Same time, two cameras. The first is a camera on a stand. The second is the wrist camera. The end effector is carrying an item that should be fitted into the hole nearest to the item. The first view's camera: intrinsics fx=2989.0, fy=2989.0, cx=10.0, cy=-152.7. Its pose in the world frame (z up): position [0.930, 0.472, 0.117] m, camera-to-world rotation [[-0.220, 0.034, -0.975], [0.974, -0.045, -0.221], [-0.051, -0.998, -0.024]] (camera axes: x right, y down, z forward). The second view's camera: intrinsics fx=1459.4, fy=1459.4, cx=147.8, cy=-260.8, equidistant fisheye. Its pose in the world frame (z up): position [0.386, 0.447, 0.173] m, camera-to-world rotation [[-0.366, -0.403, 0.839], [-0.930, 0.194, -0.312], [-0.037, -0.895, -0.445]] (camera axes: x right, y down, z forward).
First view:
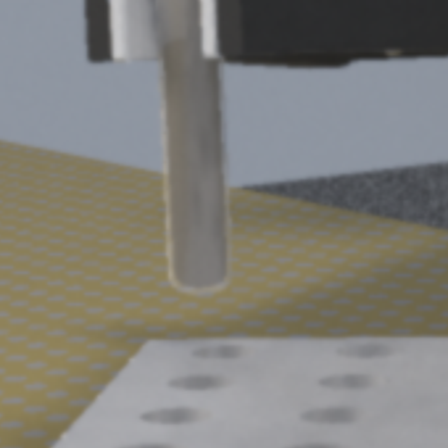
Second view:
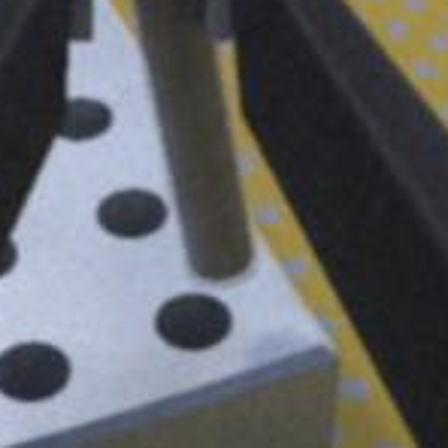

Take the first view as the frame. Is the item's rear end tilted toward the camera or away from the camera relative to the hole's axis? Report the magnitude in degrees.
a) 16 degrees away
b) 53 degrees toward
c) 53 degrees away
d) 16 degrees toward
d

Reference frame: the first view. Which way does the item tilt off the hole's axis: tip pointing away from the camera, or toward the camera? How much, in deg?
16 degrees away

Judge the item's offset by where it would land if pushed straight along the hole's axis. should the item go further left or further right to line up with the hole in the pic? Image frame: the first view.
further right

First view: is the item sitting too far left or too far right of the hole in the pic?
too far left

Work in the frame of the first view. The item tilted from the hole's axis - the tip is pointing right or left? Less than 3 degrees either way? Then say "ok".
ok

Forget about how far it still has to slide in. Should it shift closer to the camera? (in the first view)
Yes

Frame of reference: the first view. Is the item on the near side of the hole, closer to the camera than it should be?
No
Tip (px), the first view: [200, 282]
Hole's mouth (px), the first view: [224, 352]
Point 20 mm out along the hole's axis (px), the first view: [218, 216]
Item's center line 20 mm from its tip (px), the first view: [195, 157]
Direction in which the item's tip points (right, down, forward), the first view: [0.06, 0.95, 0.30]
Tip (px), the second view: [223, 269]
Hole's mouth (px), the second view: [193, 321]
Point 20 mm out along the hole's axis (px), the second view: [190, 210]
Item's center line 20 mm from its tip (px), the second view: [194, 126]
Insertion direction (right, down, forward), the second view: [0.04, 0.89, 0.45]
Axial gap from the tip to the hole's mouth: 10 mm
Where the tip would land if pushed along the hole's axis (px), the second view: [223, 322]
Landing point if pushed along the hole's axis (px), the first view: [204, 349]
